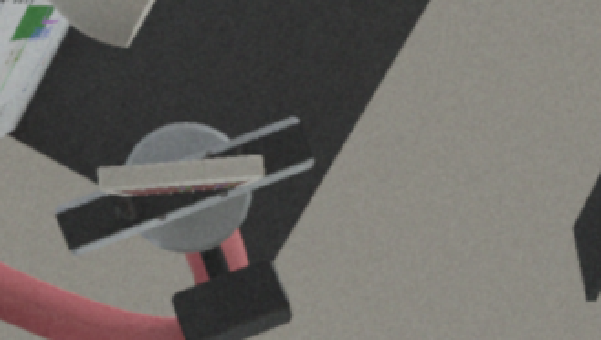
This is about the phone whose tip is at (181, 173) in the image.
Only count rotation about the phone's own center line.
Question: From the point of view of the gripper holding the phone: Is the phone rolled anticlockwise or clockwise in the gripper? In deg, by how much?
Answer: anticlockwise, 16°
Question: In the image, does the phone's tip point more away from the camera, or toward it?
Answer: toward
